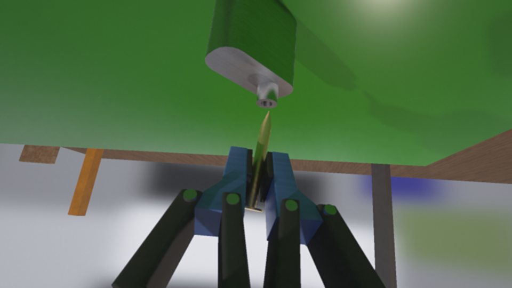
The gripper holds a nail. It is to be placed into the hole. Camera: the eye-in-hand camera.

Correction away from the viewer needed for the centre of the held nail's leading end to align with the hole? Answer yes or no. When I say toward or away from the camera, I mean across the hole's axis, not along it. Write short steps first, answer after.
Leading end at (269, 111), hole at (266, 103)
Gap along the axis ≈ 7.4 mm
Pushed straight in, it lands at (270, 98)
Its miss has a component of 5.6 px toward the viewer
Scale that way ≈ 0.83 px/mm
Offset = 5.6 / 0.83 = 6.7 mm
So: Yes

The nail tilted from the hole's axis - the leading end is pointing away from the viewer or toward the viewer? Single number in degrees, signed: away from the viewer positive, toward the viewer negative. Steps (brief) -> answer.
If it were straight, the nail would be seen about 66° from end-on
It's seen about 65° from end-on
Its back end leans 66 - 65 = 1° toward the viewer, so its leading end points away from the viewer
So: 1

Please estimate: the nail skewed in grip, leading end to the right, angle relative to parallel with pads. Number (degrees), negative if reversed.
6
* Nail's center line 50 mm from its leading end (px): (249, 208)
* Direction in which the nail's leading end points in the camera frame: [0.20, -0.94, 0.29]
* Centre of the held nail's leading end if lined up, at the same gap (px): (265, 116)
